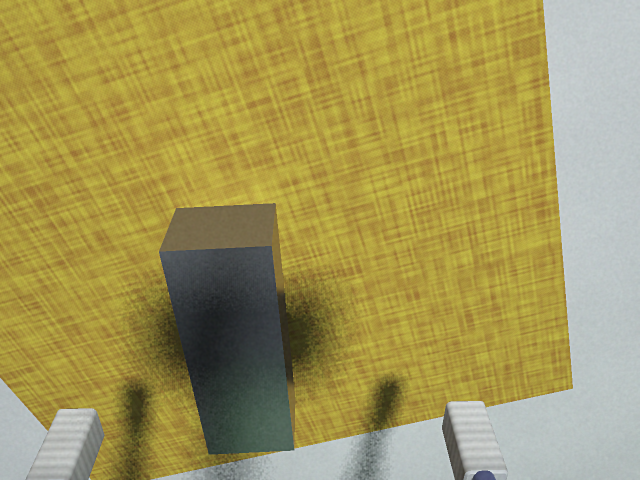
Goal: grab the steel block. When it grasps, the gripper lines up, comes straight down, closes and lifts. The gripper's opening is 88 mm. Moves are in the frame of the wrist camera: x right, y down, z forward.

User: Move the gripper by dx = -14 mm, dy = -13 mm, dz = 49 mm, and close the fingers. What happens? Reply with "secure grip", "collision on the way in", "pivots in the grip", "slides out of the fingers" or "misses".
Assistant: secure grip

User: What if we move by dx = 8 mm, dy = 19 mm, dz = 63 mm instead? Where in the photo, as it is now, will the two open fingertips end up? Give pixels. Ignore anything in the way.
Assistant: [191, 416] and [427, 412]

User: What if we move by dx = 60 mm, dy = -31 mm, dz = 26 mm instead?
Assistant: [333, 291] and [620, 287]
